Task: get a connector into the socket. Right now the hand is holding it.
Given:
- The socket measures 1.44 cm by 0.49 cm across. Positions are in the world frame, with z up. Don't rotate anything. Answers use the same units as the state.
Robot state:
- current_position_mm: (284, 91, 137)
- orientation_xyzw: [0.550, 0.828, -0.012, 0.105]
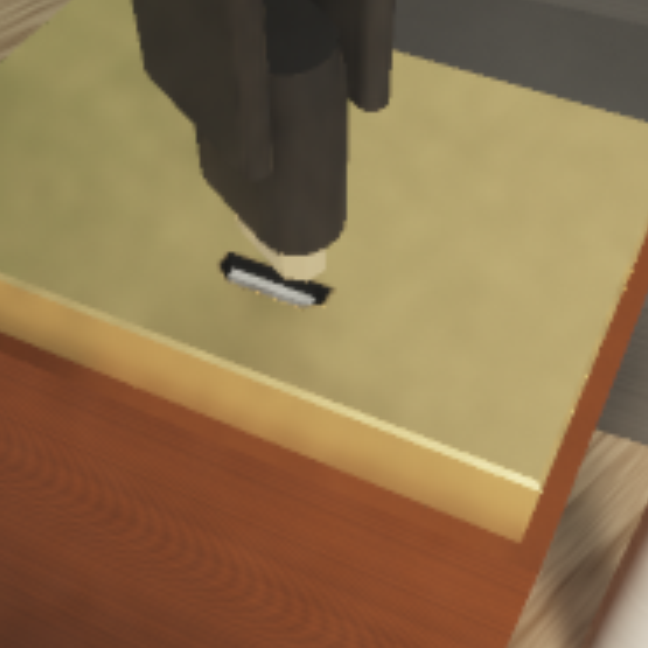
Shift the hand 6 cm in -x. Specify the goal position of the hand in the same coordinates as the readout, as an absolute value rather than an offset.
(224, 91, 137)

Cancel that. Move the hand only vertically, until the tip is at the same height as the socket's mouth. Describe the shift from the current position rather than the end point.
(0, 0, -6)
